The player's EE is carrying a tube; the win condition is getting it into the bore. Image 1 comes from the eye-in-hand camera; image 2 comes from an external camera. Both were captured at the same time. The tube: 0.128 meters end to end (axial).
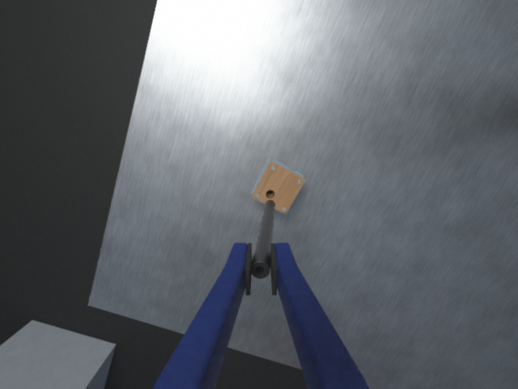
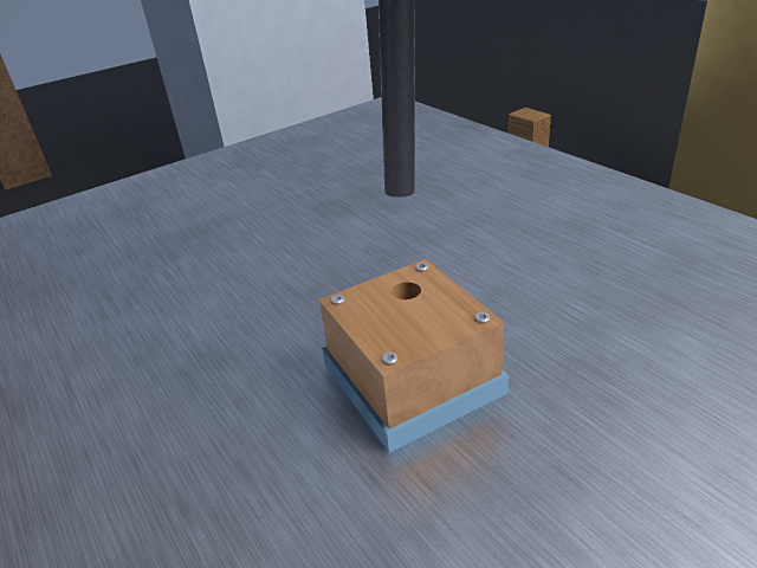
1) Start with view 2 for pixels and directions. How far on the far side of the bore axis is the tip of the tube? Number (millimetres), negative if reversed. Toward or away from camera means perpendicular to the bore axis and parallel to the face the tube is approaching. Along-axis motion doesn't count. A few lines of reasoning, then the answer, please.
View 2: tip at (399, 191), bore at (406, 290)
View 1: tip at (270, 204), bore at (270, 194)
Let g be the gap along the axis, d the offset away from view 2's camera, and s the offset to the right in view 2
s ≈ 0.2 mm
In view 2 it looks 34.9 mm out along the axis: 0.81 g + 0.58 d = 34.9
In view 1 it looks -2.0 mm across the axis (right is positive): -0.91 d - 0.42 s = -2.0
Solving: g = 41.6 mm, d = 2.1 mm
So: 2.1
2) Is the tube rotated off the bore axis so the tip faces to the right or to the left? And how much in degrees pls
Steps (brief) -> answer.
Tip at (399, 191)
50 mm back along its center line: (397, 39)
If it were straight, that would be at (389, 41)
The difference has a component of 8.2 px to the right
At about 3.28 px/mm, that's 8.2 / 3.28 = 2.5 mm
Its rear end leans asin(2.5 / 50) = 3° that way, so its tip points to the left
So: 3° left
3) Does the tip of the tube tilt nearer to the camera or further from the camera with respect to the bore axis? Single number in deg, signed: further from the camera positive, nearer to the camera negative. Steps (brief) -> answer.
If it were straight, the tube would be seen about 64° from end-on
It's seen about 67° from end-on
Its rear end leans 67 - 64 = 3° further from the camera, so its tip points nearer to the camera
So: -3
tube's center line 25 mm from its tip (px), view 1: (269, 211)
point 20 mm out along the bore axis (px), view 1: (271, 198)
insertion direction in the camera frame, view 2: [0.08, 0.82, 0.57]
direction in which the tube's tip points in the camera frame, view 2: [0.03, 0.85, 0.52]
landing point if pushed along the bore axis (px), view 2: (406, 287)
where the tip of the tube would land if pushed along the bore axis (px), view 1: (268, 195)
